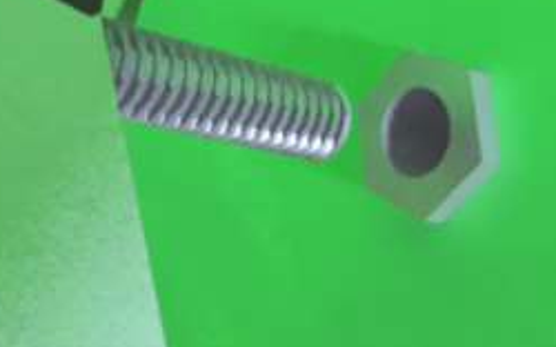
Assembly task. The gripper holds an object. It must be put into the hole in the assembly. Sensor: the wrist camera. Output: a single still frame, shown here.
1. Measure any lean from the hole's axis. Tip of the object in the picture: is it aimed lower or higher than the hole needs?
lower
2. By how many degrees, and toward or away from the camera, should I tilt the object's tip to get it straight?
4 degrees, toward the camera.
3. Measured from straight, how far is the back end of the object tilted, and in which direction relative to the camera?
4°, toward the camera
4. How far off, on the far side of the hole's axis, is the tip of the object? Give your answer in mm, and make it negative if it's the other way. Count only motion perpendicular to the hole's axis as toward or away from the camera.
2
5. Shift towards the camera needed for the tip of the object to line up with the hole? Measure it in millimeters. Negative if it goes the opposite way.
2
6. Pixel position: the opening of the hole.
x=414, y=131
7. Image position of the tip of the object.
x=323, y=121
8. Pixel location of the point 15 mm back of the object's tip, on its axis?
x=204, y=91
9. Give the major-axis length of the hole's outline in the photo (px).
92
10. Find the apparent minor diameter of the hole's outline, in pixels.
69
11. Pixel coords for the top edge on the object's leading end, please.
x=330, y=82
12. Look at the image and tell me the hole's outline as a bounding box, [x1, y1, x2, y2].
[381, 86, 450, 178]
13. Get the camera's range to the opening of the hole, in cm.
9.3 cm
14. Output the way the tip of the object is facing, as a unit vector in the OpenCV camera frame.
[0.77, 0.23, 0.60]
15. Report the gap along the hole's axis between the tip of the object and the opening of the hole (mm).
11
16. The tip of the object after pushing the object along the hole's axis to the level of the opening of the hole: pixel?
x=400, y=133
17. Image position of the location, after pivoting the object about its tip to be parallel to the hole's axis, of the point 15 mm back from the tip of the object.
x=195, y=101
